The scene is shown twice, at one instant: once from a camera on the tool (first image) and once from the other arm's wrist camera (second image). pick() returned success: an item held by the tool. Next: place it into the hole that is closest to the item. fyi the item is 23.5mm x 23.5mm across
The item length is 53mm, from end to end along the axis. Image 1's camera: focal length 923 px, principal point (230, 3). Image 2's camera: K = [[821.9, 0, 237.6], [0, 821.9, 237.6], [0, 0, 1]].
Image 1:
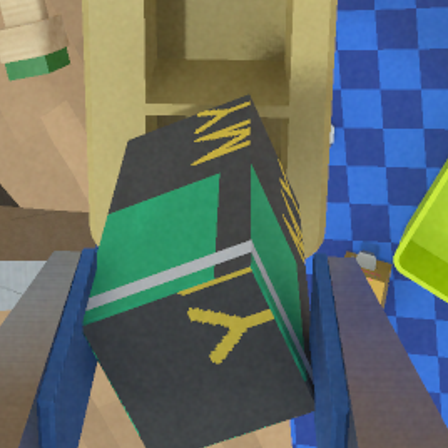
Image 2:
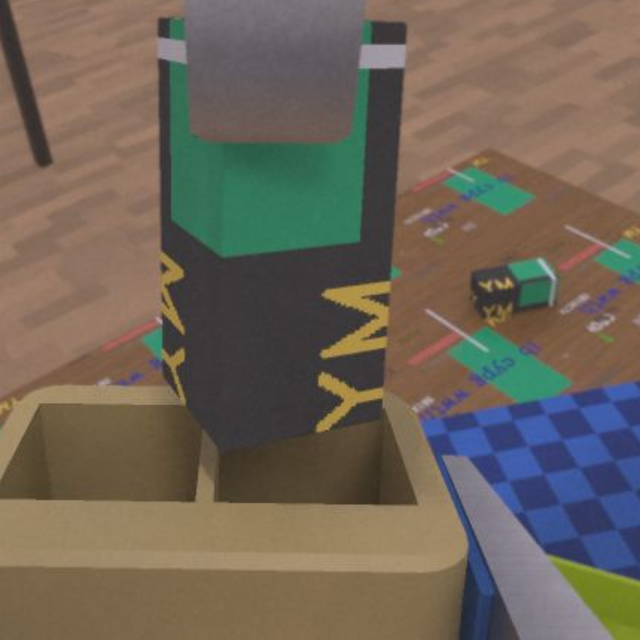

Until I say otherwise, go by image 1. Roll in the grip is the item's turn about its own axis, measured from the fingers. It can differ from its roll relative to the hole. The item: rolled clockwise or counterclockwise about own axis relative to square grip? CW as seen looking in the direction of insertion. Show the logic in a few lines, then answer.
Across its tip, its midline runs from (155, 193) to (274, 149)
Square in the fingers, that would run from (149, 170) to (279, 173)
So it's rolled about 24° counterclockwise
=> Counterclockwise
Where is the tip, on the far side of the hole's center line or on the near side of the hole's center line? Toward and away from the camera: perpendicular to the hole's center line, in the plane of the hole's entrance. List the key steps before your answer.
Image 1: tip at (214, 171), hole at (216, 180)
Image 2: tip at (266, 398), hole at (308, 450)
Let g be the gap along the axis, d the offset away from image 1's camera, and s the offset to the right in image 1
s ≈ -0.5 mm
In image 1 it looks -1.6 mm out along the axis: 0.48 g + 0.88 d = -1.6
In image 2 it looks 6.8 mm out along the axis: 0.86 g + 0.02 d + 0.5 s = 6.8
Solving: g = 8.3 mm, d = -6.4 mm
=> Near side
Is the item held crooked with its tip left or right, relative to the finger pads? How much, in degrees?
0°
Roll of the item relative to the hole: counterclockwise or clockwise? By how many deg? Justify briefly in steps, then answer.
Across its tip, its midline runs from (155, 193) to (274, 149)
Matched to the hole, that would run from (149, 170) to (279, 173)
So it's rolled about 24° counterclockwise
=> 24° counterclockwise
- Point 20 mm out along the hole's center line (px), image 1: (212, 237)
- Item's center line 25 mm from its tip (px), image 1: (209, 248)
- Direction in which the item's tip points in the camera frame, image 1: [0.02, -0.30, 0.95]
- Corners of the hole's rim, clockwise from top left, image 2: (219, 405), (385, 408), (418, 505), (213, 502)
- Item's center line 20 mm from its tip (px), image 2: (269, 265)
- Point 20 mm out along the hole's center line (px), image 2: (313, 322)
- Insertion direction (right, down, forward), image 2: [-0.01, 0.96, 0.27]
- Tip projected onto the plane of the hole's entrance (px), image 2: (265, 450)
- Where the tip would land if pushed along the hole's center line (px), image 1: (215, 150)
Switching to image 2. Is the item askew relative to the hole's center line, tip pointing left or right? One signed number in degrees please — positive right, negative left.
0
